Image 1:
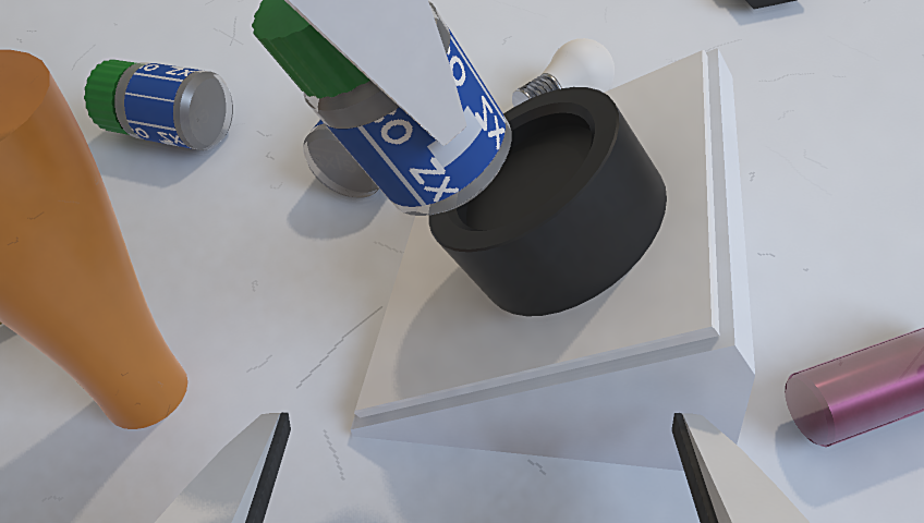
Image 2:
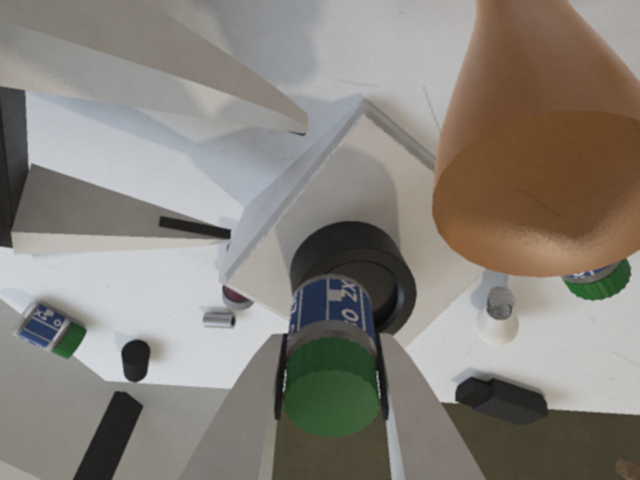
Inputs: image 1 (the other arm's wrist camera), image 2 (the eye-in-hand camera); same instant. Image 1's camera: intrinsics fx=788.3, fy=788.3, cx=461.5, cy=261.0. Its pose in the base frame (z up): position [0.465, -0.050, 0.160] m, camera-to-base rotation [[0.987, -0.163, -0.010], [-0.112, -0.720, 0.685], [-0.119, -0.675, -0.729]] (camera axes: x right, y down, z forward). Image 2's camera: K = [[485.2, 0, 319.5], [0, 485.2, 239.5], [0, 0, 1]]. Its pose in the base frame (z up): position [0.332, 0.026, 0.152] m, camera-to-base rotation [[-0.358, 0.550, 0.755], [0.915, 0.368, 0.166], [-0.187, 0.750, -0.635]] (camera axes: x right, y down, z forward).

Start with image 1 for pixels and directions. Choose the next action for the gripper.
Tilt the held container's rear end 3° left and 8° away from the camera, pivoting on its leading end. Shift the held container 10.2 mm right and 13.2 mm away from the camera. Then slide it straight in.
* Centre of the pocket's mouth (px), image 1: [517, 164]
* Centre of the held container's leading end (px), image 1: [453, 167]
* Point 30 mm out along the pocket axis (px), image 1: [433, 56]
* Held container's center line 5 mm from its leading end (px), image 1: [440, 149]
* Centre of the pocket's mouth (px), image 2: [356, 302]
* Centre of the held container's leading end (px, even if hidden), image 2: [331, 303]
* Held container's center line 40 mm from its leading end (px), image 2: [331, 397]
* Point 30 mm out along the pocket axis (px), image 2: [373, 356]
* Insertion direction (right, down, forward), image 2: [-0.12, -0.46, 0.88]
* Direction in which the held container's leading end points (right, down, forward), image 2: [0.02, -0.50, 0.87]
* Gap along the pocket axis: 15.8 mm
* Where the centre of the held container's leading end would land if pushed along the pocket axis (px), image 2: [324, 278]
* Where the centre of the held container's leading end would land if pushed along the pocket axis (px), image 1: [499, 222]
